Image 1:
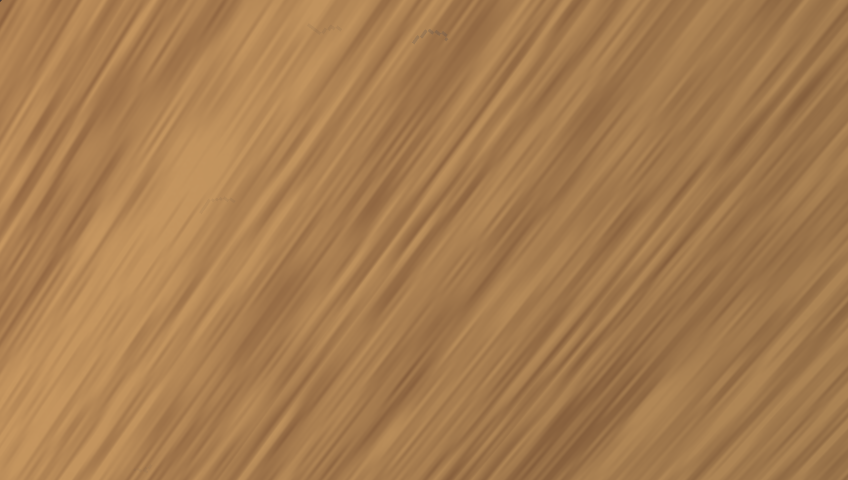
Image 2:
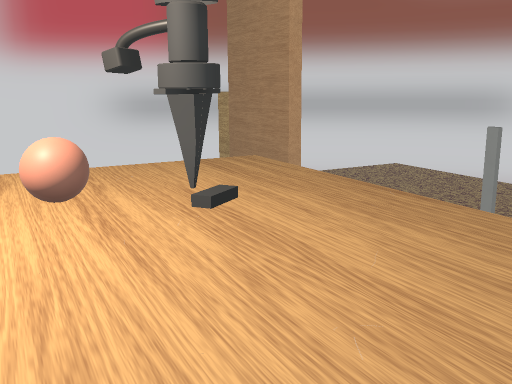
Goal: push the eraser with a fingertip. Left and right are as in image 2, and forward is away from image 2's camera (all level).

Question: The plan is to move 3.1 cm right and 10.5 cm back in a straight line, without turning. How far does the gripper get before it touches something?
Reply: About 4.4 cm
